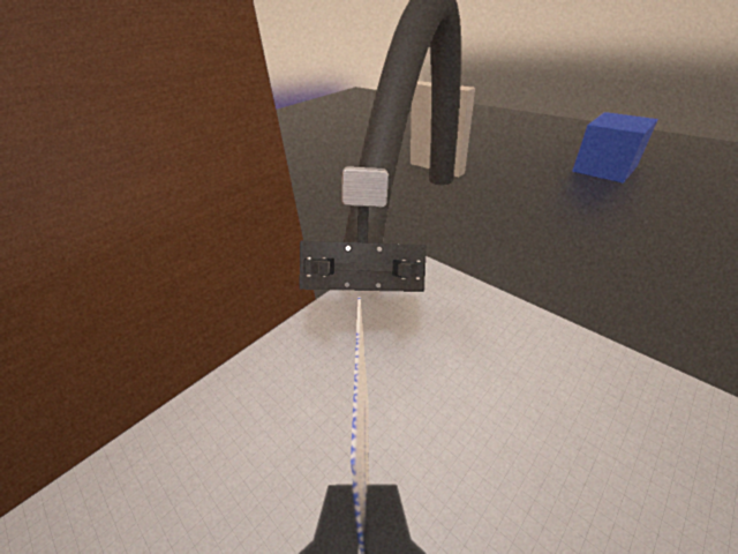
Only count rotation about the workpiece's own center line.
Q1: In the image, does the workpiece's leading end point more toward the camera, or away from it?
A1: away
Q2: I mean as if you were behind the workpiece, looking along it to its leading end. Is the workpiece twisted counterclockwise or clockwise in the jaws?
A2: counterclockwise
